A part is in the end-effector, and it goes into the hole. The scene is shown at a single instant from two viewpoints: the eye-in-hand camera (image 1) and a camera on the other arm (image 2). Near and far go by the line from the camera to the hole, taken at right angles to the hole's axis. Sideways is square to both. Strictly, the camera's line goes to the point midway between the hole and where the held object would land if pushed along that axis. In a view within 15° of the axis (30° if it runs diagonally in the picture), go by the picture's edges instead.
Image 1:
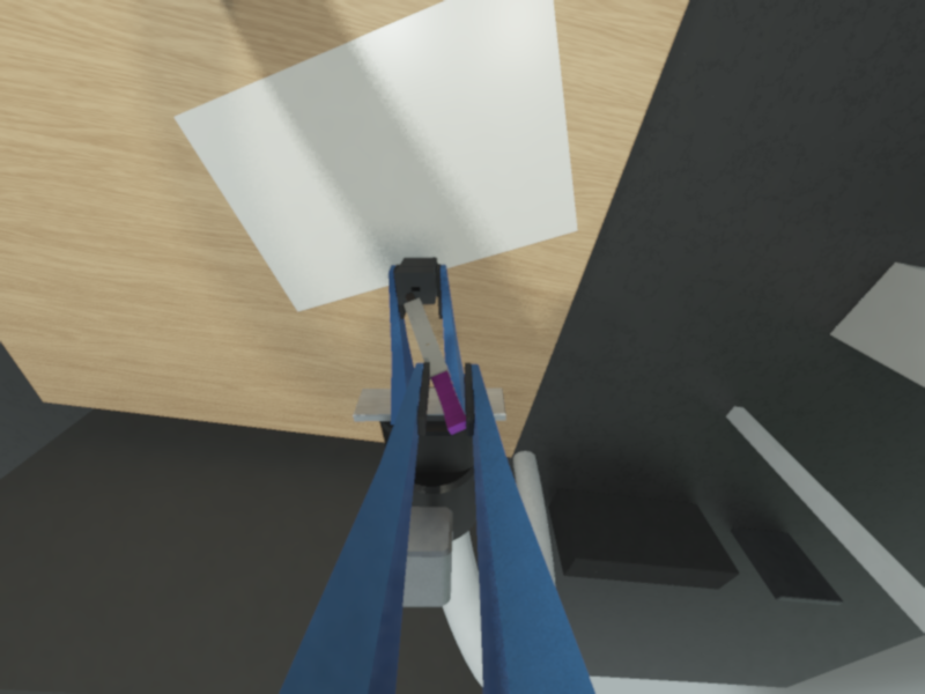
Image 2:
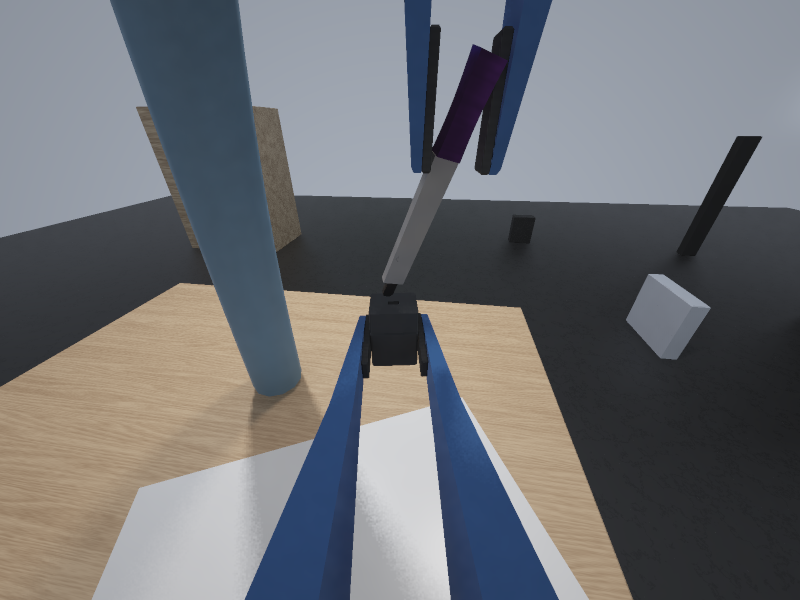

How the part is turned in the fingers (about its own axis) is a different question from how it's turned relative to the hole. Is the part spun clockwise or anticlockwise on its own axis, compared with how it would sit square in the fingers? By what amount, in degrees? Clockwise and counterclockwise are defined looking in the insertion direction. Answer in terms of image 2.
Can't tell exactly from this view: probably between 3° anticlockwise and 36° anticlockwise. I'd look again from closer, or from another side.

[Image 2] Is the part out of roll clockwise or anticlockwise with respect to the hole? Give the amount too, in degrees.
Can't tell exactly from this view: probably between 8° clockwise and 25° anticlockwise. A closer look or another angle would help.

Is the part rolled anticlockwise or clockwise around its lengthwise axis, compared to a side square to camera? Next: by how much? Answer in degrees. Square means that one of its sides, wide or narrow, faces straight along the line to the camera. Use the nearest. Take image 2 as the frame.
Unclear from this view: somewhere between 10° anticlockwise and 53° anticlockwise. I'd look again from closer, or from another side.

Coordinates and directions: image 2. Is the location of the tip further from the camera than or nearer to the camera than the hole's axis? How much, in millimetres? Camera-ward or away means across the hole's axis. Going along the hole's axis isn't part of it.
Nearer, 0.7 mm

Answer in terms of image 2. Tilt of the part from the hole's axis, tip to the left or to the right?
Left

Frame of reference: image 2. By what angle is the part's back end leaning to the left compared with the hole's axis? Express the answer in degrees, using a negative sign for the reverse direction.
-19

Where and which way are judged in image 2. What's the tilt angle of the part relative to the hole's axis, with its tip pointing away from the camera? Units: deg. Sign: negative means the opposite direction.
16

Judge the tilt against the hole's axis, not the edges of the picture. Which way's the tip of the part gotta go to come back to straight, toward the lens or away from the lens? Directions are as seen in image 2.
Toward
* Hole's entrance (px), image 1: x=415, y=289
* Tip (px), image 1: x=409, y=293
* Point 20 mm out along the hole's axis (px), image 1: x=409, y=307
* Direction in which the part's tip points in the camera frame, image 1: [-0.32, -0.69, 0.65]
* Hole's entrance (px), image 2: x=393, y=302
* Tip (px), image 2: x=386, y=295
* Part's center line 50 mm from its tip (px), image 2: x=447, y=151
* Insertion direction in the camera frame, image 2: [0.01, 0.87, 0.49]
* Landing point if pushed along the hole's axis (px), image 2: x=386, y=304
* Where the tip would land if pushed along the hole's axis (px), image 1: x=410, y=290

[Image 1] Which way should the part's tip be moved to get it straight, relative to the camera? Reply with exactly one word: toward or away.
away
